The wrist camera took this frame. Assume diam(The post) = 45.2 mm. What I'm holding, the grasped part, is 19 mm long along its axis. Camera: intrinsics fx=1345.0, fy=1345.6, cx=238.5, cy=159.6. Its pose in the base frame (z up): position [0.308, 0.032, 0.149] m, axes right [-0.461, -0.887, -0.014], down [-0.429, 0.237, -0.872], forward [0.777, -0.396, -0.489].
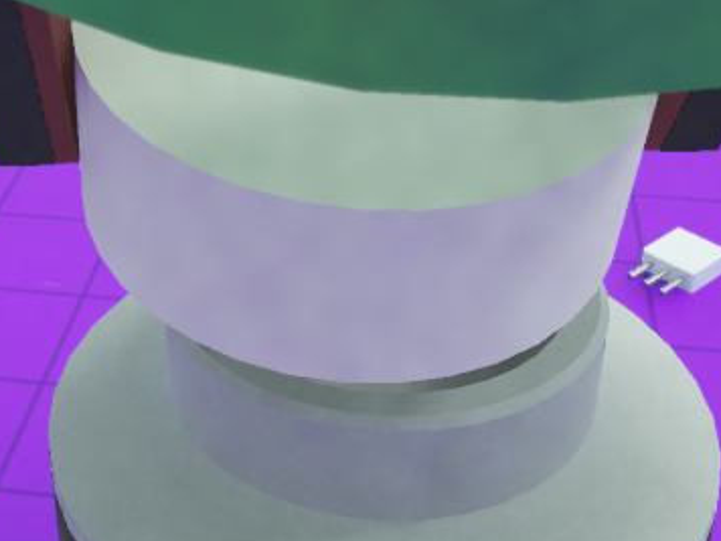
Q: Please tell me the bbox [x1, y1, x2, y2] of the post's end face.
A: [172, 172, 601, 415]
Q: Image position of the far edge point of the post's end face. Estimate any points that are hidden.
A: [385, 172]
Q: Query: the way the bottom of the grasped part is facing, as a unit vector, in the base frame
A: [0.18, -0.05, -0.98]
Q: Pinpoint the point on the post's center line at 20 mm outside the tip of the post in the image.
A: [391, 102]
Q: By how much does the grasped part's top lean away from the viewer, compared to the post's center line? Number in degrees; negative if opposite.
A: -10
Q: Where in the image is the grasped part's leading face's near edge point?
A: [333, 383]
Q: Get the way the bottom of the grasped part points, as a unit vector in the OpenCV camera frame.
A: [-0.03, 0.77, 0.64]
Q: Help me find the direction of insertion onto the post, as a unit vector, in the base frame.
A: [0.00, 0.00, -1.00]
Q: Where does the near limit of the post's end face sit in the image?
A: [381, 415]
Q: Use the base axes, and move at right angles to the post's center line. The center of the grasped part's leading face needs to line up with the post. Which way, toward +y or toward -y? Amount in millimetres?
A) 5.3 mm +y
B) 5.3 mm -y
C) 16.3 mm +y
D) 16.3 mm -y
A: B
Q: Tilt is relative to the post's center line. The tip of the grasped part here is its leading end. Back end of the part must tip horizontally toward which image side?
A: Left
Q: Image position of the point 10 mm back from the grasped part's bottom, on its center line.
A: [356, 99]
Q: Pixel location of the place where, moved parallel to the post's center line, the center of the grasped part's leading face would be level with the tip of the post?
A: [344, 297]
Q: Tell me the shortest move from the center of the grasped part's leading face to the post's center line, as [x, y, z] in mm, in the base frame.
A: [1.1, -5.3, 0.0]
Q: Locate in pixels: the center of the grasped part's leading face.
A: [348, 183]
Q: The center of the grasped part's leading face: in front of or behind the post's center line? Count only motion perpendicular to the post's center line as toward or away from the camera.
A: In front
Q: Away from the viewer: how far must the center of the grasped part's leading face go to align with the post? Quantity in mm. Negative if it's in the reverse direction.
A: 3.8
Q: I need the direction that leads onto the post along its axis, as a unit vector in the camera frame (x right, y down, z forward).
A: [0.01, 0.87, 0.49]
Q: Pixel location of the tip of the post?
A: [383, 277]
